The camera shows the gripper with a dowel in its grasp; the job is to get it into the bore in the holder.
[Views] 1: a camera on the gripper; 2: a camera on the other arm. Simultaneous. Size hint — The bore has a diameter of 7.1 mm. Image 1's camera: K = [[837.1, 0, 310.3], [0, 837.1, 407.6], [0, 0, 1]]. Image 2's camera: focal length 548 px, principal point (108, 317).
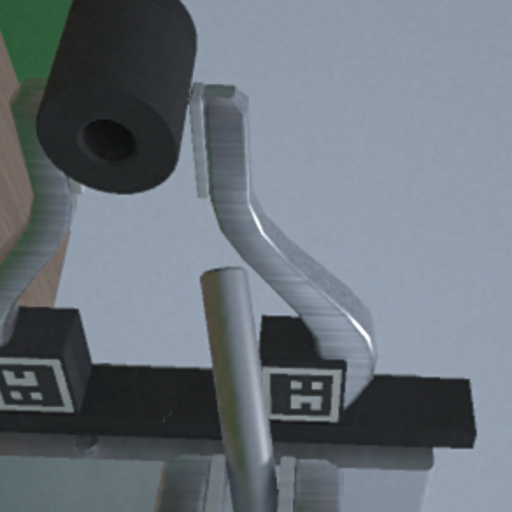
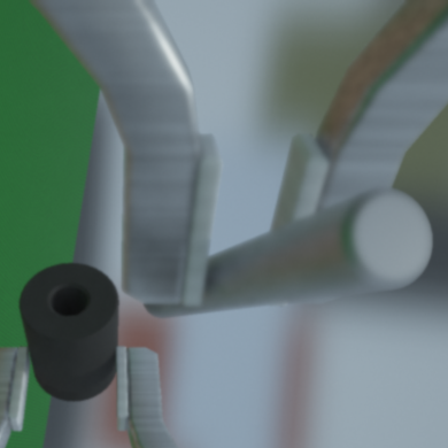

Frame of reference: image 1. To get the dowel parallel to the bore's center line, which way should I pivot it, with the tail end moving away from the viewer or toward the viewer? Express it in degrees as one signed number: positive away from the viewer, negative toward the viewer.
-30
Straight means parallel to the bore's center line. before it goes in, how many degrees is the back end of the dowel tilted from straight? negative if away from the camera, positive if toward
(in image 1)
-30°
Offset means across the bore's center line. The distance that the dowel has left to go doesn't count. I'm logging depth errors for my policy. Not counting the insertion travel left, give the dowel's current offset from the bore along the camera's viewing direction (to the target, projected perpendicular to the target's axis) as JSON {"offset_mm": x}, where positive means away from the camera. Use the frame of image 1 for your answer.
{"offset_mm": 5.4}
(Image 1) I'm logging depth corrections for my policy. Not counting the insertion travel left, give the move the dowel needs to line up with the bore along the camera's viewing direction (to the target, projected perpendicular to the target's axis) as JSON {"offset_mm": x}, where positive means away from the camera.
{"offset_mm": -5.4}
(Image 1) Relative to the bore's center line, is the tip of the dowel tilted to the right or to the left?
left
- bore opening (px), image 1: (108, 143)
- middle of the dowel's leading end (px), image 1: (222, 270)
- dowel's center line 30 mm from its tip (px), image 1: (254, 488)
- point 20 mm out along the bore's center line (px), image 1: (82, 254)
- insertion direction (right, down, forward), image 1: [0.03, -0.85, 0.53]
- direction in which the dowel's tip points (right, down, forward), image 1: [-0.14, -0.99, -0.01]
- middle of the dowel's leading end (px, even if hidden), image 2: (161, 297)
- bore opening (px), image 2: (69, 299)
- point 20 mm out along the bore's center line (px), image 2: (61, 225)
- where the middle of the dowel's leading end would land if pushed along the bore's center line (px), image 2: (155, 342)
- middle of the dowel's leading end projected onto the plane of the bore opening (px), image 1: (230, 200)
